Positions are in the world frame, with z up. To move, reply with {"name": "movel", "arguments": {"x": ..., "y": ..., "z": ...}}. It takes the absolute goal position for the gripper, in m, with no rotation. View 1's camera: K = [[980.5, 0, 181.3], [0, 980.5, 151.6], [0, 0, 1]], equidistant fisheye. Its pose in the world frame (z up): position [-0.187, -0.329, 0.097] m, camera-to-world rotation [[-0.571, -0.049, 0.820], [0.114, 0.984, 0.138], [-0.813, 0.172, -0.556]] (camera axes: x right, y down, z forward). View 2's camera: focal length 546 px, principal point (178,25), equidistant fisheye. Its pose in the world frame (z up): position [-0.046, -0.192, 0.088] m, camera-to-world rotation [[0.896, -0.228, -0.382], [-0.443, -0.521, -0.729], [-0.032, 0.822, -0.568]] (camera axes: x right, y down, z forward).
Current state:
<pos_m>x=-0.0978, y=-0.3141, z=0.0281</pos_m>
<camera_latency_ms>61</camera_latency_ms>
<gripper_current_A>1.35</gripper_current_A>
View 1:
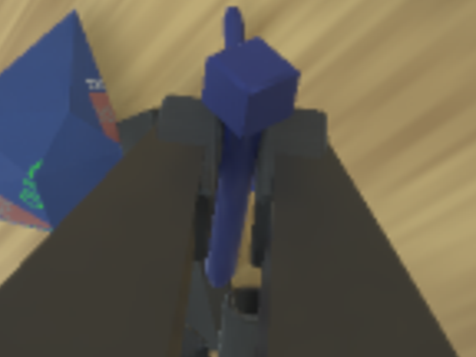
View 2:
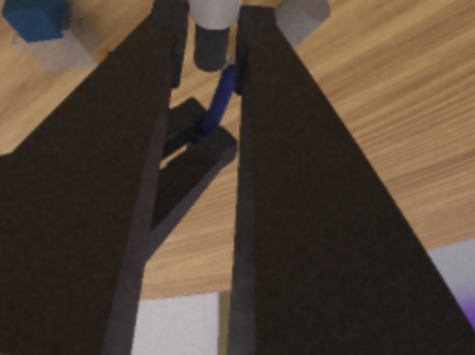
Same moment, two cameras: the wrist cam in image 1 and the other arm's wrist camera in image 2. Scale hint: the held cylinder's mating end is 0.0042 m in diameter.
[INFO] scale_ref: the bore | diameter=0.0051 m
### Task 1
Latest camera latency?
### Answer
61 ms

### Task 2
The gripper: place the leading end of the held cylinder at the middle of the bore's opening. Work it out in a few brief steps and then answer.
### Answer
Now at x=-0.0978, y=-0.3141, z=0.0281
Move by x=-0.0048, y=0.0026, z=-0.0017
x: -0.0978 - 0.0048 = -0.1026
y: -0.3141 + 0.0026 = -0.3115
z: 0.0281 - 0.0017 = 0.0264
Answer: {"name": "movel", "arguments": {"x": -0.1026, "y": -0.3115, "z": 0.0264}}

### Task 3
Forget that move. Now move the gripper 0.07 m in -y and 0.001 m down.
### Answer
{"name": "movel", "arguments": {"x": -0.0978, "y": -0.3841, "z": 0.0271}}
